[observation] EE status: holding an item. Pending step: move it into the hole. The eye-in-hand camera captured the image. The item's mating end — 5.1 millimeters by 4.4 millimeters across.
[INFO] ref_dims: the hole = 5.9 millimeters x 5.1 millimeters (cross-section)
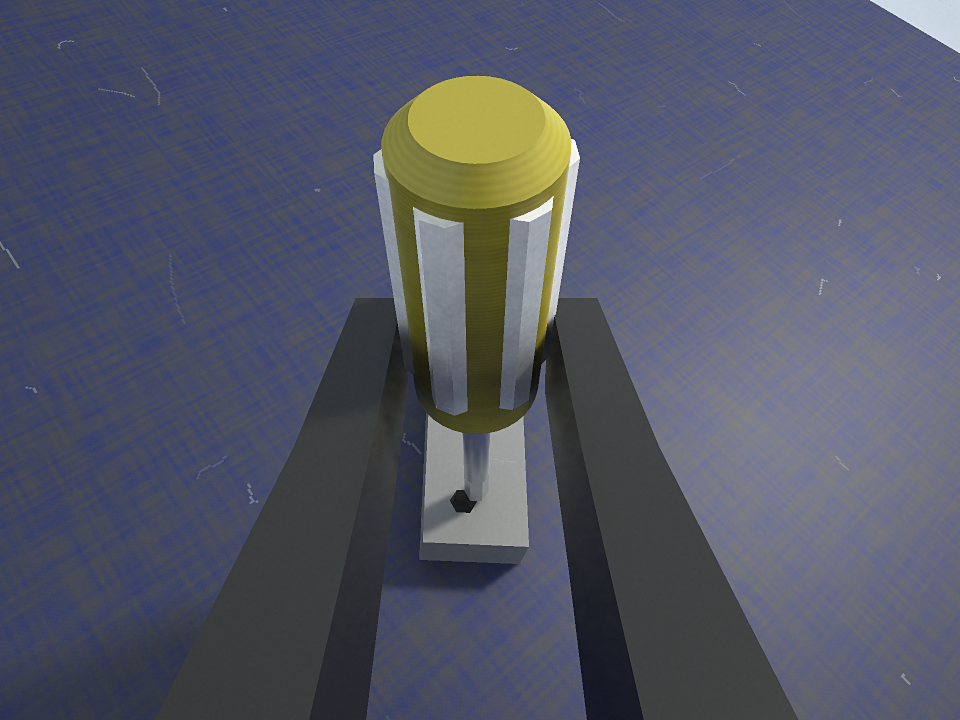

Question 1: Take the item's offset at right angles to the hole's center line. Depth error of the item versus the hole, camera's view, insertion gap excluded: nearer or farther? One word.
farther
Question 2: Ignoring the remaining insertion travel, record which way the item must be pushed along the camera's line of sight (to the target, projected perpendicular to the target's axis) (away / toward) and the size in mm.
Toward, 2.5 mm
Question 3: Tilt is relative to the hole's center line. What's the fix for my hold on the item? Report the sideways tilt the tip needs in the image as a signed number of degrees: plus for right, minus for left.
-7°
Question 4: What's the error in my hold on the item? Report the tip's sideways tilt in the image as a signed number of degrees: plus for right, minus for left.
7°
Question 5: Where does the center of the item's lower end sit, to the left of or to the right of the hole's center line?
Right
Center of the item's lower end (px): [476, 491]
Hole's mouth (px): [463, 501]
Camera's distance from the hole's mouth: 15.4 cm
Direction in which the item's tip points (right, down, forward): [0.00, 0.56, 0.83]
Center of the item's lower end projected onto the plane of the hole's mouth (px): [475, 494]
